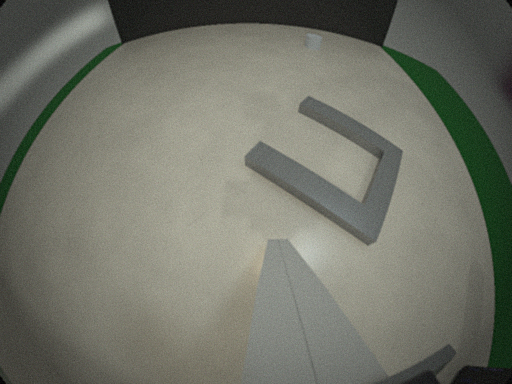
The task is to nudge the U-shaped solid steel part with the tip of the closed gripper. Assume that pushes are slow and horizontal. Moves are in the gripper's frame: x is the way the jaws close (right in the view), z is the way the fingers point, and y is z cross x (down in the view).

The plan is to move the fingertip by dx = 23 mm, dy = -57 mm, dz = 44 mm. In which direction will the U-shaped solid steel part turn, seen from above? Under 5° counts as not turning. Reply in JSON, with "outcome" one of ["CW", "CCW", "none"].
{"outcome": "CW"}

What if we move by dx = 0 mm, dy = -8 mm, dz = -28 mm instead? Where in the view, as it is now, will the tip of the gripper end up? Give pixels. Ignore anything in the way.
(282, 254)
